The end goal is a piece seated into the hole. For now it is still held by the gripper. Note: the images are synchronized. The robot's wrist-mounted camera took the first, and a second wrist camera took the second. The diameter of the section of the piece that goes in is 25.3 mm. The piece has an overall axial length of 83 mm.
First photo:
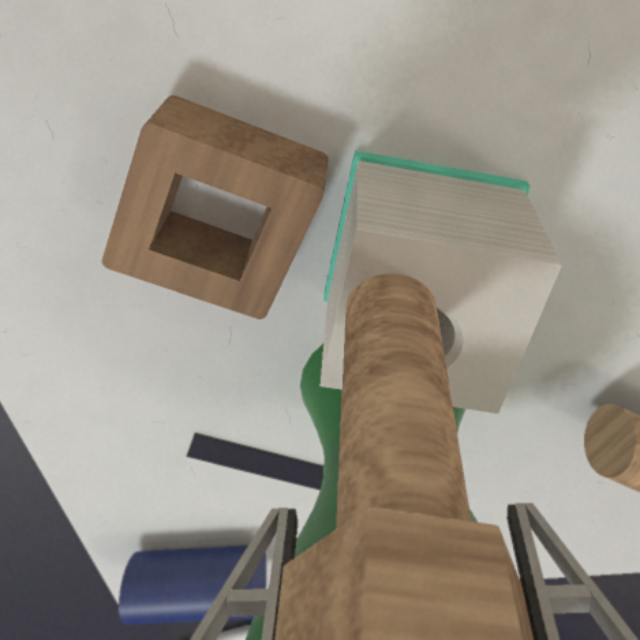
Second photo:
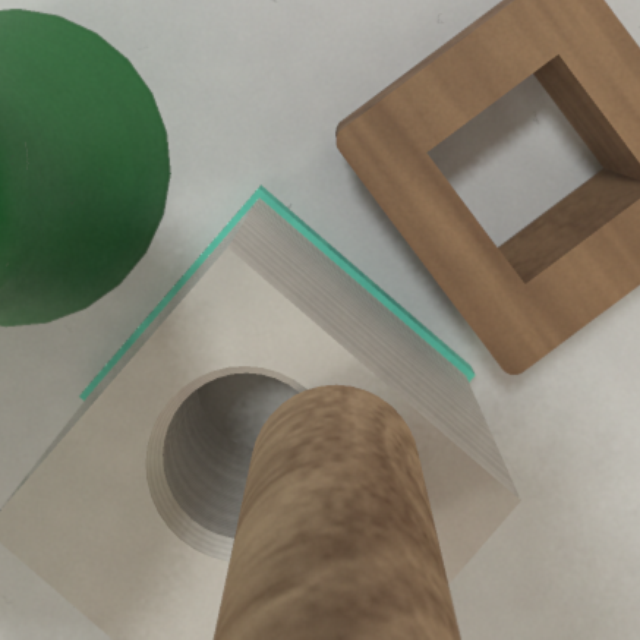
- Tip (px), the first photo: [390, 309]
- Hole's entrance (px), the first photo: [411, 342]
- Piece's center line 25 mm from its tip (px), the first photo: [395, 385]
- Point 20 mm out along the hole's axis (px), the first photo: [417, 402]
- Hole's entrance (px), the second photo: [244, 464]
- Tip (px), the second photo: [335, 469]
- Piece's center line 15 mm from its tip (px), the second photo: [336, 547]
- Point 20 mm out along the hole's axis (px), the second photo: [218, 574]
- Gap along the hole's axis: 0.0002 m
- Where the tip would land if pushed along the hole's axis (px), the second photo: [335, 468]
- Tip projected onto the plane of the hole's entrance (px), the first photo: [390, 309]

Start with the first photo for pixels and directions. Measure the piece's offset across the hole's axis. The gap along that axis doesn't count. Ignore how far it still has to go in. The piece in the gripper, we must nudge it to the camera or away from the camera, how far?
Away from the camera, 12.7 mm.

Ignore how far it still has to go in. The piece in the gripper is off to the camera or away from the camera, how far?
To the camera, 12.7 mm.

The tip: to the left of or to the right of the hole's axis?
Left

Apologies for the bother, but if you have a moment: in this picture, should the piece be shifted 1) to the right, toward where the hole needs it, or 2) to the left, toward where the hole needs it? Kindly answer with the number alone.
1

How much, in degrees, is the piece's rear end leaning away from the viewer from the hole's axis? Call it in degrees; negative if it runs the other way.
0

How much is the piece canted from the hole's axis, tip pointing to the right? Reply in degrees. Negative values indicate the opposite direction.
0

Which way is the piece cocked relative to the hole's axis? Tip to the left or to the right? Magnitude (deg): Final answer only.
0 degrees
